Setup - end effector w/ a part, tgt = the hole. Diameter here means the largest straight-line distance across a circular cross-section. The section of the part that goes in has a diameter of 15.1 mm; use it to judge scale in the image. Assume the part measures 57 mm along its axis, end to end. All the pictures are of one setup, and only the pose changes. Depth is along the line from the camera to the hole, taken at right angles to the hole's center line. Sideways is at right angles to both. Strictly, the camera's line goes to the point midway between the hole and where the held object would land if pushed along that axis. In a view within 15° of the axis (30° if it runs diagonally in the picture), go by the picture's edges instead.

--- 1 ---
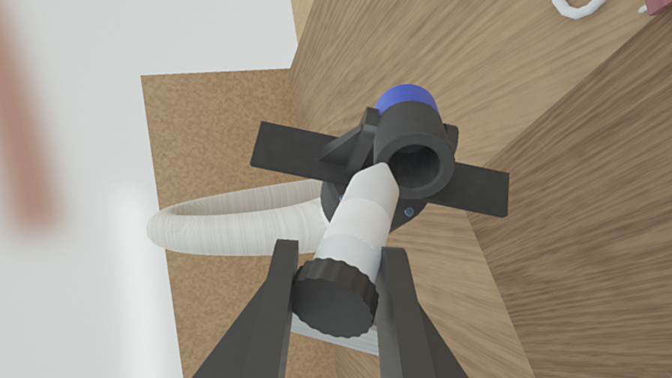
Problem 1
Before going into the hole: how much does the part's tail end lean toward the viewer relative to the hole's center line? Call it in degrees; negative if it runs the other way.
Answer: 3
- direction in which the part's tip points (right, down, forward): [0.30, -0.56, 0.77]
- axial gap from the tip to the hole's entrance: 3.6 mm

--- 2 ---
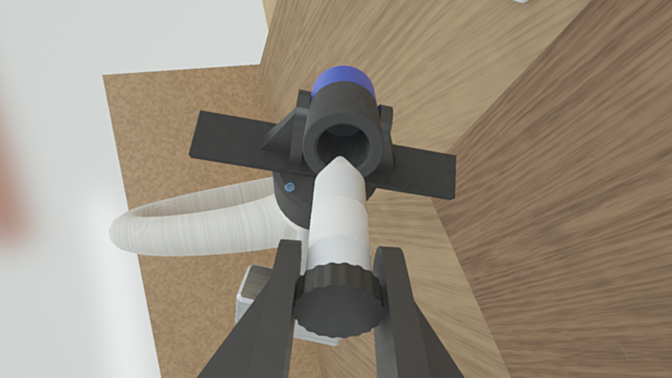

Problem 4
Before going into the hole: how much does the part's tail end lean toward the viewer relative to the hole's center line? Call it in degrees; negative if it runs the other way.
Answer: 0
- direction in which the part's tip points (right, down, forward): [0.02, -0.61, 0.80]
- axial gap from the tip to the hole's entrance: 1.9 mm

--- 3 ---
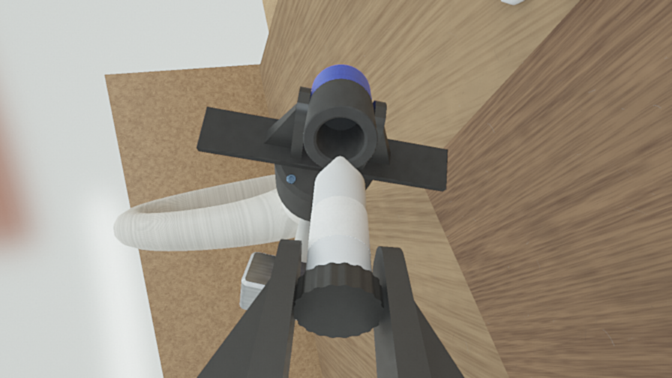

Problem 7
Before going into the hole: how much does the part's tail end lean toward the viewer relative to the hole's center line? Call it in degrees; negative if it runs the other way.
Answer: 0
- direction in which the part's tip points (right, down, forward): [0.02, -0.61, 0.80]
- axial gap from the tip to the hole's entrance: 13.5 mm

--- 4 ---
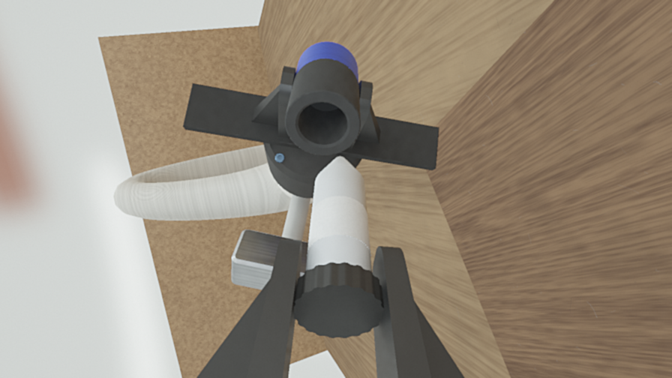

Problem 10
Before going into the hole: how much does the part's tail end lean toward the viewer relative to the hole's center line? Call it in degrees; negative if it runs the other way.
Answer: 6
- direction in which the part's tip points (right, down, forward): [0.02, -0.61, 0.80]
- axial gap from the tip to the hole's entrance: 15.6 mm

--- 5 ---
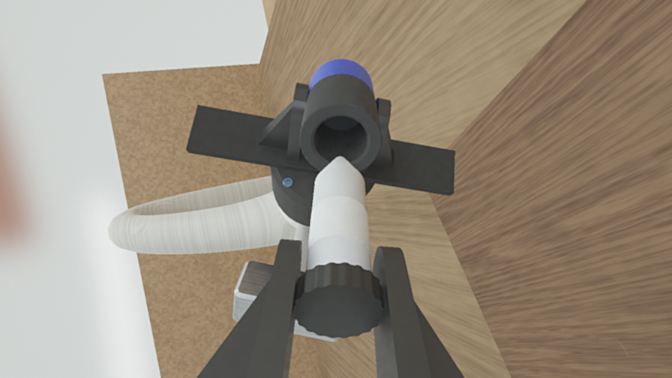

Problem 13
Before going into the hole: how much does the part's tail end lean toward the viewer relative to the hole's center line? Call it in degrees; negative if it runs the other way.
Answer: 0
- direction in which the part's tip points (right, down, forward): [0.02, -0.61, 0.80]
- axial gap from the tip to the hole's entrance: 2.7 mm

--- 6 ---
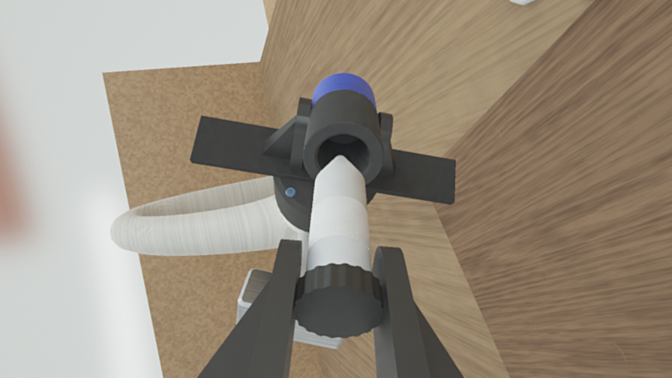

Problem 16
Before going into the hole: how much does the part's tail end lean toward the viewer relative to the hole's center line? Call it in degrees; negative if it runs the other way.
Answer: 0
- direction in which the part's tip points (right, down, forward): [0.02, -0.61, 0.79]
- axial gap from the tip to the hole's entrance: 0.9 mm

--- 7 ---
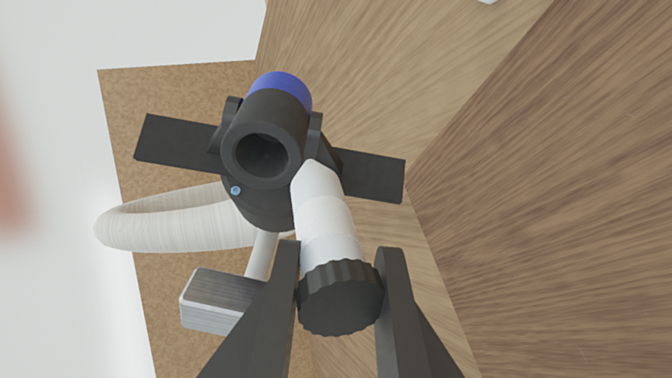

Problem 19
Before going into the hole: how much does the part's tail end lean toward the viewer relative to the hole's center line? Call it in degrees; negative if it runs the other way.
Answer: 5
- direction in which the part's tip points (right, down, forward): [-0.18, -0.58, 0.80]
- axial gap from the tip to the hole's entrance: 0.7 mm

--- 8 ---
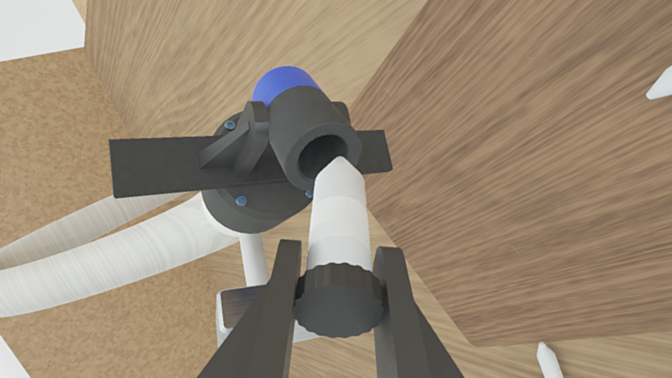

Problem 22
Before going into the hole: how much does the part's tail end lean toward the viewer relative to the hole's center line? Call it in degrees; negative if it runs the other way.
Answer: 17
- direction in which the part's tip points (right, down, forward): [0.02, -0.61, 0.80]
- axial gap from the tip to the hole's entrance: 0.9 mm
